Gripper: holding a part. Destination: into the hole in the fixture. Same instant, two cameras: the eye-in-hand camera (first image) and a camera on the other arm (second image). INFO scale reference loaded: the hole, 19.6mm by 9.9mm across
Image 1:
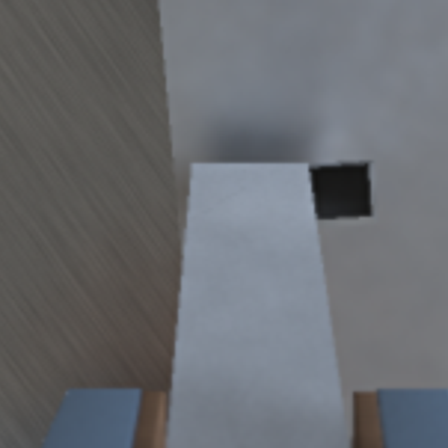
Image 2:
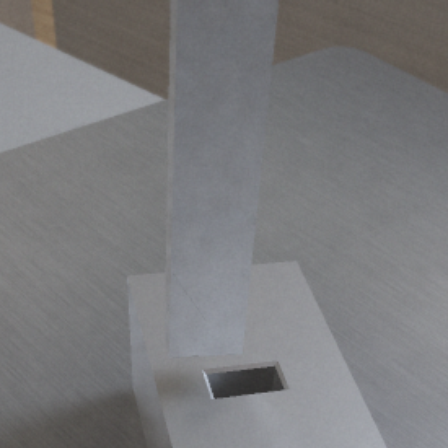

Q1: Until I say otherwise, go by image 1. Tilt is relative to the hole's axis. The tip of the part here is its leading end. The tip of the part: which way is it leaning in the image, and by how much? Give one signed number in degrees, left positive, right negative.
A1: 2°

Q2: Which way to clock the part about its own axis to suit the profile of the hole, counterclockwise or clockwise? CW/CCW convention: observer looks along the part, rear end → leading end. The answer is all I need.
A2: counterclockwise

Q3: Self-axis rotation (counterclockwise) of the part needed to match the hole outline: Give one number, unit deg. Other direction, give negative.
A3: +4

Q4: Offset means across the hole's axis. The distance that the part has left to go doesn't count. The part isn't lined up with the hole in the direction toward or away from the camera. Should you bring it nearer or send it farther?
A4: Farther

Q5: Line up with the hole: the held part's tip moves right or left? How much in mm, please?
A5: 11 mm right

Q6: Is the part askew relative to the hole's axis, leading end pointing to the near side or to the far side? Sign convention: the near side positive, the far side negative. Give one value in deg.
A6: -2
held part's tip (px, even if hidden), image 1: (250,189)
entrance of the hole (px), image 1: (315,195)
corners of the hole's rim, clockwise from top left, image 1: (256,172), (369,165), (372,218), (261,225)
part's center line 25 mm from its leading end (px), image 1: (251,247)
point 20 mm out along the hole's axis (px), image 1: (317,243)
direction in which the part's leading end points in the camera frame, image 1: [-0.03, -0.21, 0.98]
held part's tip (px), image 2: (203,346)
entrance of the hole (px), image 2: (245,379)
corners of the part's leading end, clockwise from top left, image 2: (167,337), (233,335), (239,354), (171,357)
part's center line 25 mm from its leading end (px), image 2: (208,264)
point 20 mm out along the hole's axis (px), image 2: (250,321)
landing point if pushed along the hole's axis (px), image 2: (202,370)
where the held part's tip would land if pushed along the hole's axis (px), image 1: (251,170)
